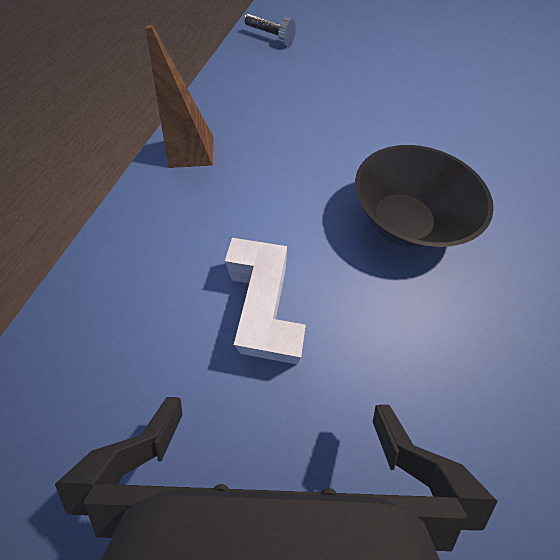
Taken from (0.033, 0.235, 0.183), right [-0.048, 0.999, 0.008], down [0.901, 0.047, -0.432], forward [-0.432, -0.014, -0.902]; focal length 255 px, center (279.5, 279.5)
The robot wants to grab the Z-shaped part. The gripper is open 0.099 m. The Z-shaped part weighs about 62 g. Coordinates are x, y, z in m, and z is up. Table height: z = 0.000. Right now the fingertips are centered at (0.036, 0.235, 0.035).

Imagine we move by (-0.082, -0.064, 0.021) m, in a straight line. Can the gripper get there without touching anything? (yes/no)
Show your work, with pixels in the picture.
Path of the gripper's tip: (277, 409) to (175, 247)
Height above the table: 0.035 m to 0.056 m
Nothing is in the way.
Answer: yes
